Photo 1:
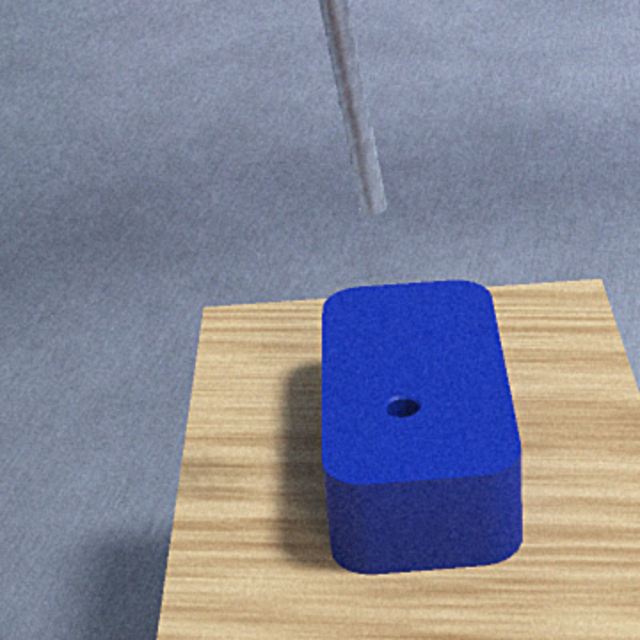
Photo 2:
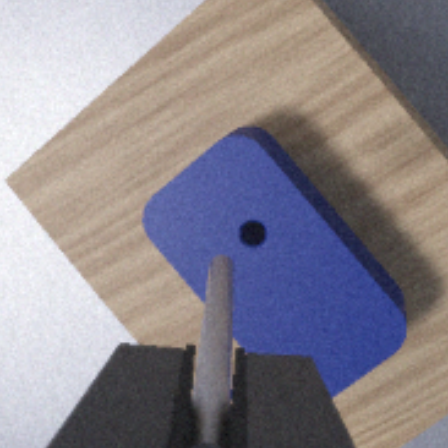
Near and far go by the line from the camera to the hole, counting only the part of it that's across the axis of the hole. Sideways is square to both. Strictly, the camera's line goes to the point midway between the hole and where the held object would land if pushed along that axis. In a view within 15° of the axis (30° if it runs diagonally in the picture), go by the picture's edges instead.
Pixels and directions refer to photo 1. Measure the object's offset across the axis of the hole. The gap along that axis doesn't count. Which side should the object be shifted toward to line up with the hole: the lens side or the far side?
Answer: the far side
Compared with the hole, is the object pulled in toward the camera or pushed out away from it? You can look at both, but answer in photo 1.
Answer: Pulled in
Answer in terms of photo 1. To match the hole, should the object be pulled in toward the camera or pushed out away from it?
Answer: Pushed out
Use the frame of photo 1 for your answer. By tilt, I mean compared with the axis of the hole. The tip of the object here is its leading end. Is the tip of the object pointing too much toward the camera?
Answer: Yes
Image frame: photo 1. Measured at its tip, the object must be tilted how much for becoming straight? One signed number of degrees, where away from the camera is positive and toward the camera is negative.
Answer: +6°
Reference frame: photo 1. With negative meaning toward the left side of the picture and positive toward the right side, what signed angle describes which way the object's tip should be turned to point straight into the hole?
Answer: -6°
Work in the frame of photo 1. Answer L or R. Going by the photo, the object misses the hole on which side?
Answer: L
